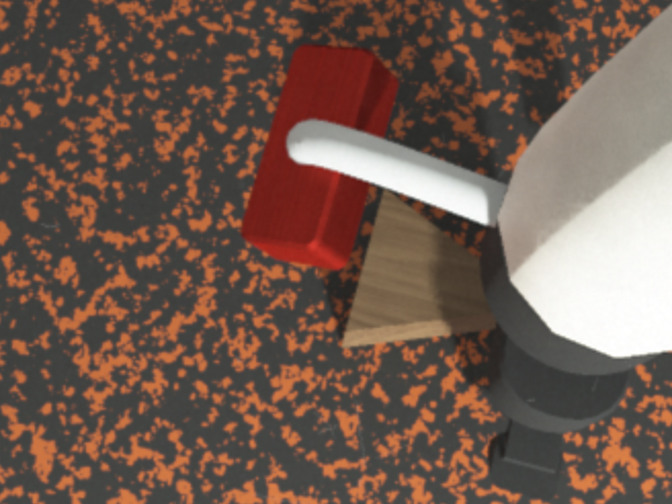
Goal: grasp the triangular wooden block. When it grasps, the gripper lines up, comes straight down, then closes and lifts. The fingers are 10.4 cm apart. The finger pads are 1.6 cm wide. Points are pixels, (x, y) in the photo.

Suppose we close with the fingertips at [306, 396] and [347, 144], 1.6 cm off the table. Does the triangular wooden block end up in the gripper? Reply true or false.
false
